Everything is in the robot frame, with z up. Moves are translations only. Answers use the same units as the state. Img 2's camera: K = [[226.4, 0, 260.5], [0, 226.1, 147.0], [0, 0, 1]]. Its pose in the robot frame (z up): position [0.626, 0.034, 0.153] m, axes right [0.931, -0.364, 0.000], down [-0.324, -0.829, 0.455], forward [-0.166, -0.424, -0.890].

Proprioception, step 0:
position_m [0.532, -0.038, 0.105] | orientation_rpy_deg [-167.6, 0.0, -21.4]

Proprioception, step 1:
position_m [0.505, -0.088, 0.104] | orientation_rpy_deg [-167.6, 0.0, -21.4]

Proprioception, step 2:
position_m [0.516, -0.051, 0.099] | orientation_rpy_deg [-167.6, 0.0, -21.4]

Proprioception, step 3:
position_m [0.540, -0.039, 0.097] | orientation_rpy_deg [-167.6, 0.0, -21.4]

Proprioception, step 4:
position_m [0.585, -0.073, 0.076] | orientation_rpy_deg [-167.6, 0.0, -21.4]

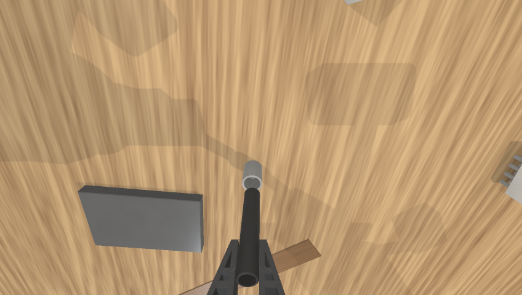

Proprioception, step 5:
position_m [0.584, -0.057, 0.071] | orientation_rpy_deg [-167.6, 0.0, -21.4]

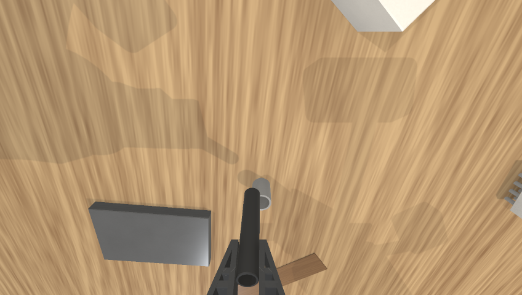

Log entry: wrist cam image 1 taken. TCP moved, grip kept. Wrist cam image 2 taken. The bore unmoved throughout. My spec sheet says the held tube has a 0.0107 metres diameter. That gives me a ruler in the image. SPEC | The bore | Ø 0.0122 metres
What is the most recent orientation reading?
[-167.6, 0.0, -21.4]
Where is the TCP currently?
[0.584, -0.057, 0.071]
